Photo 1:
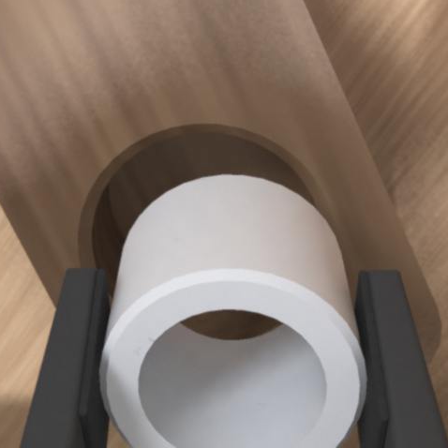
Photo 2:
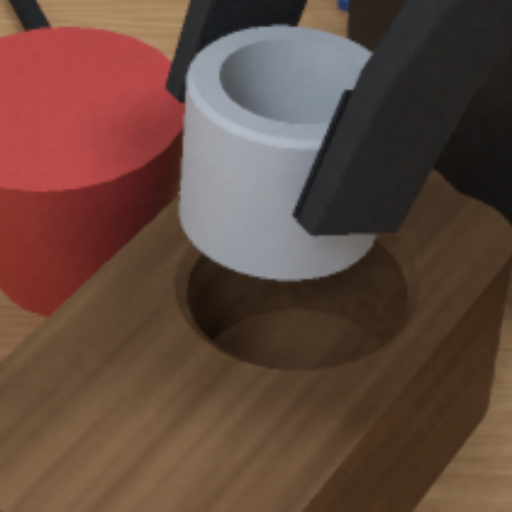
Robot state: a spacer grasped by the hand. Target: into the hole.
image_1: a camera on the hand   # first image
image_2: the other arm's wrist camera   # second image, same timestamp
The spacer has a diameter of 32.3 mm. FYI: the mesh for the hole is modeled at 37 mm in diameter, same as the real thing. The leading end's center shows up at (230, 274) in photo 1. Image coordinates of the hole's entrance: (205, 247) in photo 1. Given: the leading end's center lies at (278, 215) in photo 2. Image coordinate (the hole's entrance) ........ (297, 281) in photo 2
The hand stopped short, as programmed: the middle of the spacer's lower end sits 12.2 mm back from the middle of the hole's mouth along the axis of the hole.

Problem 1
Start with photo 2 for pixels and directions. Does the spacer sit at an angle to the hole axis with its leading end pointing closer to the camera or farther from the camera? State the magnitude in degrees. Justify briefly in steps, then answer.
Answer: Leading end at (278, 215)
20 mm back along its center line: (290, 111)
If it were straight, that would be at (278, 115)
The difference has a component of 4.7 px farther from the camera
At about 4.07 px/mm, that's 4.7 / 4.07 = 1.2 mm
Its tail end leans asin(1.2 / 20) = 3° that way, so its leading end points closer to the camera
Final answer: 3 degrees closer

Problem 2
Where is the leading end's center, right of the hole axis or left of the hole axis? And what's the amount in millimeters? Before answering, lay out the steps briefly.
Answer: Leading end at (278, 215), hole at (297, 281)
Gap along the axis ≈ 12.2 mm
Pushed straight in, it lands at (278, 269)
Its miss has a component of 18.4 px left
Scale that way ≈ 5.98 px/mm
Offset = 18.4 / 5.98 = 3.1 mm
Final answer: 3.1 mm left

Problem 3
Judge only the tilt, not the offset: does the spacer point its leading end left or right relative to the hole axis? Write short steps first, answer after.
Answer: Leading end at (278, 215)
20 mm back along its center line: (290, 111)
If it were straight, that would be at (278, 115)
The difference has a component of 11.8 px right
At about 6.58 px/mm, that's 11.8 / 6.58 = 1.8 mm
Its tail end leans asin(1.8 / 20) = 5° that way, so its leading end points left
Final answer: left

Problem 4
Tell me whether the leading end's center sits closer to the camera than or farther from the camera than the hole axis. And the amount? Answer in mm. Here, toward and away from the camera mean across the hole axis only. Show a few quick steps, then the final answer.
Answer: Photo 2: leading end at (278, 215), hole at (297, 281)
Photo 1: leading end at (230, 274), hole at (205, 247)
Let g be the gap along the axis, d the offset away from photo 2's camera, and s the offset to the right in photo 2
s ≈ -3.1 mm
In photo 2 it looks 10.6 mm out along the axis: 0.72 g + 0.69 d + 0.01 s = 10.6
In photo 1 it looks 3.8 mm across the axis (right is positive): 0.87 d - 0.5 s = 3.8
Solving: g = 12.3 mm, d = 2.6 mm
Final answer: 2.6 mm farther
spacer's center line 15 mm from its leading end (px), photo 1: (231, 336)
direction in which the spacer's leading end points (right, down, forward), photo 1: [0.07, -0.36, 0.93]
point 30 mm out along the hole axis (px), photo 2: (299, 138)
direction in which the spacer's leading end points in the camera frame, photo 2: [-0.08, 0.69, 0.72]
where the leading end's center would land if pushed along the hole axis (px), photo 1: (230, 241)
